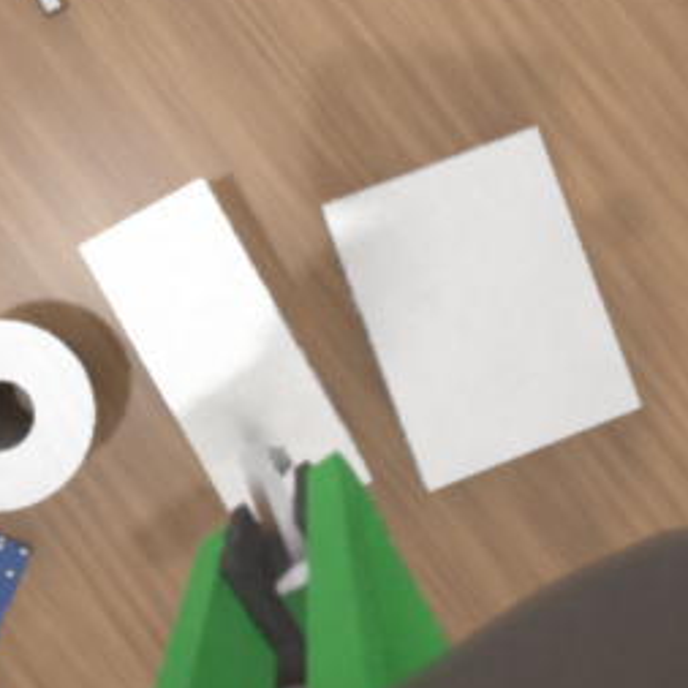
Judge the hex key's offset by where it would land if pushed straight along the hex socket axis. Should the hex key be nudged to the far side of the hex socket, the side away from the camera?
Yes

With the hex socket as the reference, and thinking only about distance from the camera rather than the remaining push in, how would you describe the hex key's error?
Closer to the camera than the target

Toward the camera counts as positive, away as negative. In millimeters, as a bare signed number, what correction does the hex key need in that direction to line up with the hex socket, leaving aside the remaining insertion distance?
-3.0

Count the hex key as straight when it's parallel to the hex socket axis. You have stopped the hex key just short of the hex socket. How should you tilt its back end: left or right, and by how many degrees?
Left, 4°

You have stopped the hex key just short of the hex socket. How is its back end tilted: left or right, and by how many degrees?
Right, 4°

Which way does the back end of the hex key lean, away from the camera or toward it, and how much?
Toward the camera, 3 degrees.

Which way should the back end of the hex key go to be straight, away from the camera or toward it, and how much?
Away from the camera, 3 degrees.

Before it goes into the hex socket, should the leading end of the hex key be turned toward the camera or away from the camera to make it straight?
toward

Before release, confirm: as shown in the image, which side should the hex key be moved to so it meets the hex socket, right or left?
Right
